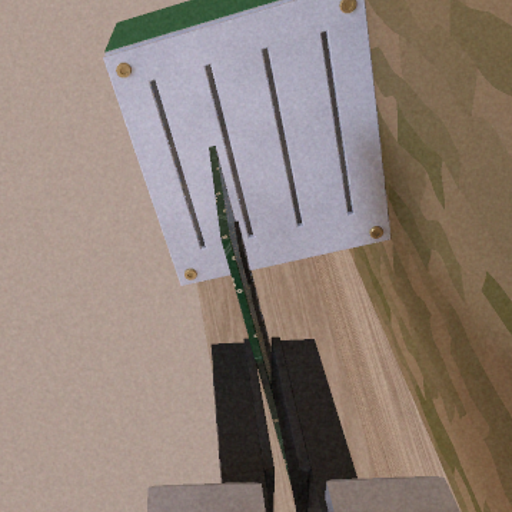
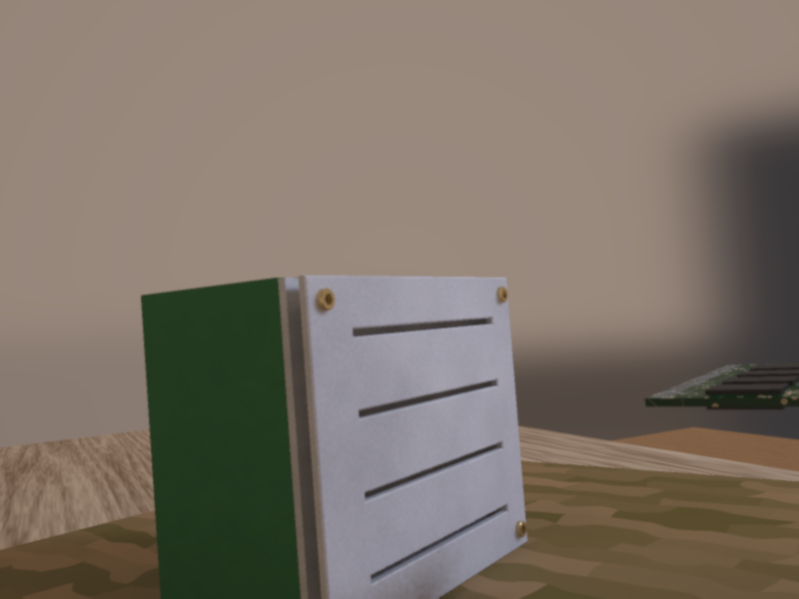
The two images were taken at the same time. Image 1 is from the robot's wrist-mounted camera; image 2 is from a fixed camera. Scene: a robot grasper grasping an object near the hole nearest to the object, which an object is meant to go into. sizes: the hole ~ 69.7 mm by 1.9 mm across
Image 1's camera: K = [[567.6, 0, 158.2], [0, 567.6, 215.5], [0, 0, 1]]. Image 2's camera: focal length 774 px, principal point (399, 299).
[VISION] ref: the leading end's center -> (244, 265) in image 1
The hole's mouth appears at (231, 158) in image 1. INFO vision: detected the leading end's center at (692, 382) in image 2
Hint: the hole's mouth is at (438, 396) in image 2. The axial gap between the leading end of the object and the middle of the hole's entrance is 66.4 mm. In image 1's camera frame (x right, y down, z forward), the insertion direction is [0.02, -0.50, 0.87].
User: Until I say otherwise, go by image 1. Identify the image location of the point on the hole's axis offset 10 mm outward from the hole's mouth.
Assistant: (233, 170)
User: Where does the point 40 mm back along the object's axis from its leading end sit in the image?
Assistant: (265, 382)
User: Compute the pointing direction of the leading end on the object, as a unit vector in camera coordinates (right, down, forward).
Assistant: [0.02, -0.50, 0.87]
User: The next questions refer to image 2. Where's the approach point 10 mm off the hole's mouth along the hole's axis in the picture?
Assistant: (470, 396)
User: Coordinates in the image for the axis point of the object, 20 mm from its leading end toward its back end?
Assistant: (792, 380)
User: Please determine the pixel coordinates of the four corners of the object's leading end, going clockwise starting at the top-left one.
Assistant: (646, 397), (724, 365), (725, 371), (647, 406)
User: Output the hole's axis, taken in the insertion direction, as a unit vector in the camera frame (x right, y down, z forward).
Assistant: [-0.82, 0.08, 0.56]
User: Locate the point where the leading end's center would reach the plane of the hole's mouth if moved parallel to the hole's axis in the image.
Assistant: (438, 387)
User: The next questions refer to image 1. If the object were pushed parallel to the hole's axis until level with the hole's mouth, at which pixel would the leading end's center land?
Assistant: (224, 159)
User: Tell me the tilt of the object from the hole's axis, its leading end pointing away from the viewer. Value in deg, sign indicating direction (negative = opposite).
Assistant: 0
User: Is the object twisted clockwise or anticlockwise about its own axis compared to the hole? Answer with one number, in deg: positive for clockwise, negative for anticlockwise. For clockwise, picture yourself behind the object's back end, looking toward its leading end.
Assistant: 0
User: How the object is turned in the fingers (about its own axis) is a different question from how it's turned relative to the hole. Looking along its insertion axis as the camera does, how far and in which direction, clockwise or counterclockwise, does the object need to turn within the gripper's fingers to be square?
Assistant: It needs to turn 11° clockwise in the fingers.
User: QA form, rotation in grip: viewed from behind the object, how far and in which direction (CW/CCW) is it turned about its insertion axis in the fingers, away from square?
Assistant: 11° CCW
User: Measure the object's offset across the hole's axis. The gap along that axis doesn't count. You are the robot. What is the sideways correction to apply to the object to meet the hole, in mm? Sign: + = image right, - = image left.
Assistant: +3 mm
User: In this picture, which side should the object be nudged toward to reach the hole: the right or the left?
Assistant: It should be nudged toward the right.
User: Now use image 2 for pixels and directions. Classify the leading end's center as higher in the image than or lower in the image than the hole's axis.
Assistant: Higher
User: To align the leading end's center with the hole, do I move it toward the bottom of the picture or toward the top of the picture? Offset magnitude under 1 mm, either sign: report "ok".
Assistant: Down
